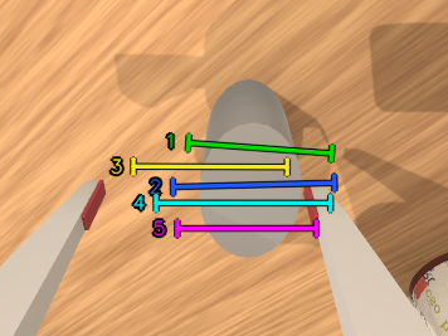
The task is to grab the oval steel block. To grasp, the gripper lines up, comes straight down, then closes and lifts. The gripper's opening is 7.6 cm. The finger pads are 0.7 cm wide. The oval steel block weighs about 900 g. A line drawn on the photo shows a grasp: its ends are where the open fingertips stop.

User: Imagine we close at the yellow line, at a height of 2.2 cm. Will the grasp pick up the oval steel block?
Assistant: No.
